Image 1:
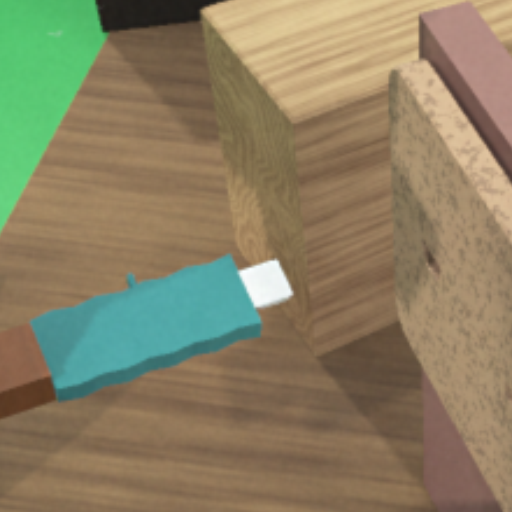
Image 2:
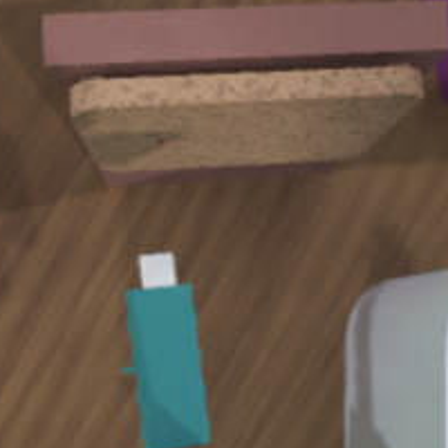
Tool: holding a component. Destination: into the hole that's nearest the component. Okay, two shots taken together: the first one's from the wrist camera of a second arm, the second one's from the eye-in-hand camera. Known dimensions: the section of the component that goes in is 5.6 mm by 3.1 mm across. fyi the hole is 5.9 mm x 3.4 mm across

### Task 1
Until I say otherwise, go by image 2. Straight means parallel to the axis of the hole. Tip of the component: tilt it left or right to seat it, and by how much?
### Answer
Right by 3°
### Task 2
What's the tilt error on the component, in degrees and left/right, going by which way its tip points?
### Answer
3° left
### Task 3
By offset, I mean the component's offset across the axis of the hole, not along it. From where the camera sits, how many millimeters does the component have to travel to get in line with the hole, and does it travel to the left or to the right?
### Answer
3.9 mm, to the right
